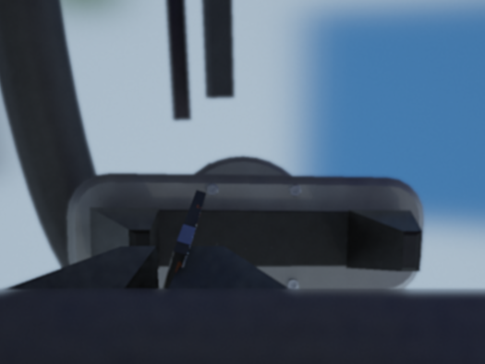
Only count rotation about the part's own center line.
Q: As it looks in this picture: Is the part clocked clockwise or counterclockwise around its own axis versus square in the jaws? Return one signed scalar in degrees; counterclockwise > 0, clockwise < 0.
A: -18
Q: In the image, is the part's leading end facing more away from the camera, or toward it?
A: Away
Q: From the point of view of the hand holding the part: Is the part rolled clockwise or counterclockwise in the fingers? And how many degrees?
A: 18° clockwise
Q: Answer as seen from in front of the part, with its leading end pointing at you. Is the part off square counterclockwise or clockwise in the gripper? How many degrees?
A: 18° counterclockwise
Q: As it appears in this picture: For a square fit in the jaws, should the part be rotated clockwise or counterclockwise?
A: Counterclockwise
